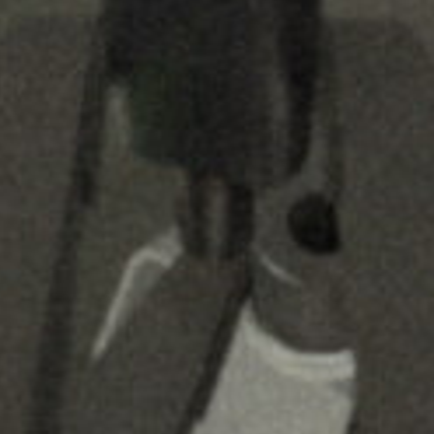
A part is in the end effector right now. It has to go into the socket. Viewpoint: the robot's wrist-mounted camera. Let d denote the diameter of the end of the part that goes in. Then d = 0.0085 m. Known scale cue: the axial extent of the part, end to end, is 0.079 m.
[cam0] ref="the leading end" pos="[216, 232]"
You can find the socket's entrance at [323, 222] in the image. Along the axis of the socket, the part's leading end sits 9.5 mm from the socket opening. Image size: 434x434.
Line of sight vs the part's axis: 34°
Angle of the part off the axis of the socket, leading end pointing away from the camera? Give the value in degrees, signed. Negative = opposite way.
-5
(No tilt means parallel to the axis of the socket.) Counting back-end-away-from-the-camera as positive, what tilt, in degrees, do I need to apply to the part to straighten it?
-5 degrees
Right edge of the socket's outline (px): [361, 221]
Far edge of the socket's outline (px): [322, 190]
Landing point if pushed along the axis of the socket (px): [220, 273]
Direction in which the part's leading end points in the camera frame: [-0.02, 0.64, 0.77]
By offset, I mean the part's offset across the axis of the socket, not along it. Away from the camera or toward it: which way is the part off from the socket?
toward
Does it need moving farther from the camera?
Yes.
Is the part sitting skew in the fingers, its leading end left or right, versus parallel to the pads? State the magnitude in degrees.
Right, 1°
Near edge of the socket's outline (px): [325, 255]
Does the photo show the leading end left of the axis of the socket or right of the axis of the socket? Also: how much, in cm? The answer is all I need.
Left, 1.21 cm
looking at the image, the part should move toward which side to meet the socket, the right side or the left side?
the right side
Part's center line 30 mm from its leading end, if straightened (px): [201, 69]
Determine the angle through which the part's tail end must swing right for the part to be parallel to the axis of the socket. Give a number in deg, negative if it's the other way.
-2
